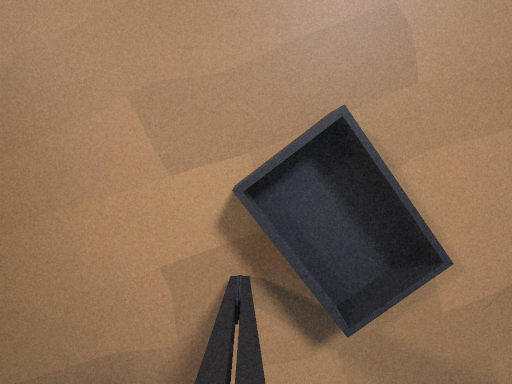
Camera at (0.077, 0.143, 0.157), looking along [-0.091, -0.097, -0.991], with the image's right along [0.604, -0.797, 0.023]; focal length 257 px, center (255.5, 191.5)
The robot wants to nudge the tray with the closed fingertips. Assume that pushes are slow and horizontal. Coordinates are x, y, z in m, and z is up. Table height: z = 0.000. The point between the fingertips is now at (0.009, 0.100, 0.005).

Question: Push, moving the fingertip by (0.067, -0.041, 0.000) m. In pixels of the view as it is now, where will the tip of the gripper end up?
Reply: (357, 241)

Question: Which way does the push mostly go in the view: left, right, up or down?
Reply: right

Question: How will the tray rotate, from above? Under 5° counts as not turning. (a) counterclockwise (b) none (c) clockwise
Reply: a
